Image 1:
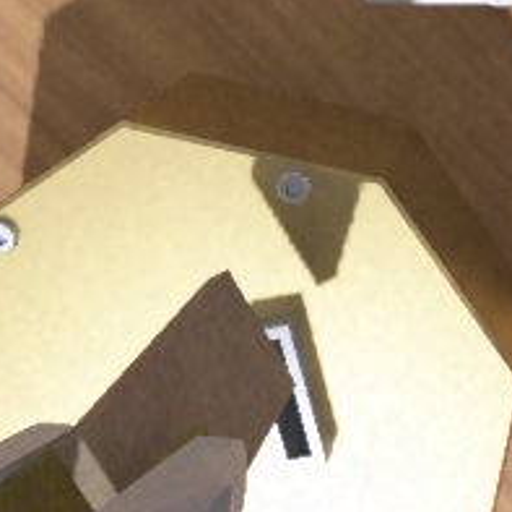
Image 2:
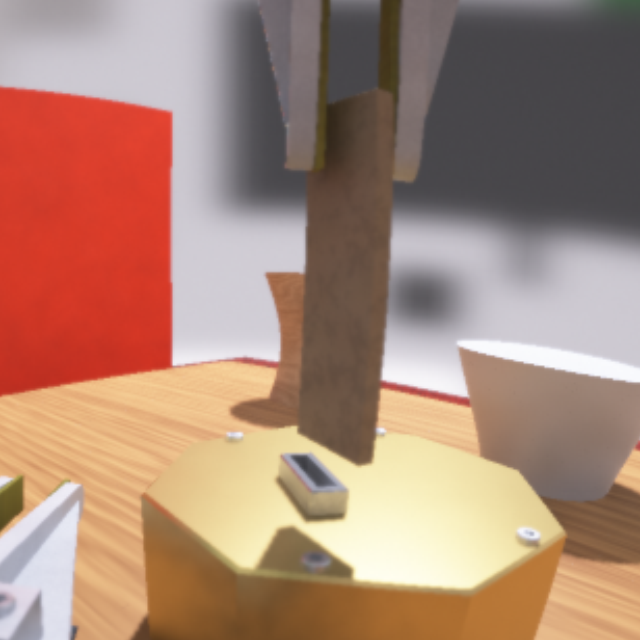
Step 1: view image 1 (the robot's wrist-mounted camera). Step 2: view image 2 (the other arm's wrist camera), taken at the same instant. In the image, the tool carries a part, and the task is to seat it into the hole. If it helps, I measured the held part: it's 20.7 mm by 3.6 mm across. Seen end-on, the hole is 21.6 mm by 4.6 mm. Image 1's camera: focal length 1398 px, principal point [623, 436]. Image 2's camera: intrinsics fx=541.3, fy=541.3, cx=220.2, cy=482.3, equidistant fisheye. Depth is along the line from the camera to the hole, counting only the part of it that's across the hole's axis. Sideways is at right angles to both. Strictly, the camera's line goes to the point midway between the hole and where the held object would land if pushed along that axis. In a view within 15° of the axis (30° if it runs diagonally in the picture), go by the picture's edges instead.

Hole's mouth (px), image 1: [283, 400]
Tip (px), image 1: [253, 331]
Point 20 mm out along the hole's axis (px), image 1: [258, 452]
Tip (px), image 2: [332, 447]
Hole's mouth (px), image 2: [311, 469]
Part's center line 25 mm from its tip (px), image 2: [341, 321]
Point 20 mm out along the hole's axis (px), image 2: [316, 384]
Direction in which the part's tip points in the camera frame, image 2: [-0.01, 0.92, 0.40]
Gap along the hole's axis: 10.3 mm
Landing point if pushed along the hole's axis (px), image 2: [328, 496]
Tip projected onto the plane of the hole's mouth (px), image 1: [267, 309]
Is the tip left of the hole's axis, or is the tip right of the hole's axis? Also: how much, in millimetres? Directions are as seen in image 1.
9.2 mm left
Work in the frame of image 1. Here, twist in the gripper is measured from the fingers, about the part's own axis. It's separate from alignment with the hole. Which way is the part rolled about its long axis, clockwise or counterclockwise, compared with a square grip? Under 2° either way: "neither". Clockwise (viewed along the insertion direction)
Counterclockwise
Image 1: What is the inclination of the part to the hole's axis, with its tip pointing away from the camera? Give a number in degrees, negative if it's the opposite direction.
1.9
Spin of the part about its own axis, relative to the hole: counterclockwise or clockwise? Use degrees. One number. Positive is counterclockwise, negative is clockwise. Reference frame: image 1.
15.8
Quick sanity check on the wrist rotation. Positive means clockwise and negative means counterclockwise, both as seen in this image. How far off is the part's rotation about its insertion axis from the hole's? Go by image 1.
-15.8°
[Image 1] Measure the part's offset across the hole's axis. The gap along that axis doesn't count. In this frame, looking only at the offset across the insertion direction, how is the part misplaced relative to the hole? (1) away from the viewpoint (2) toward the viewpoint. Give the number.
2
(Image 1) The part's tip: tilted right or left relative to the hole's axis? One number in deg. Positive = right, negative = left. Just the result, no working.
1.5
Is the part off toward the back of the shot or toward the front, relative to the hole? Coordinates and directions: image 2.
Toward the front
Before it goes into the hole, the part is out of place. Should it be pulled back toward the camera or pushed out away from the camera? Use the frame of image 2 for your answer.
Pushed out
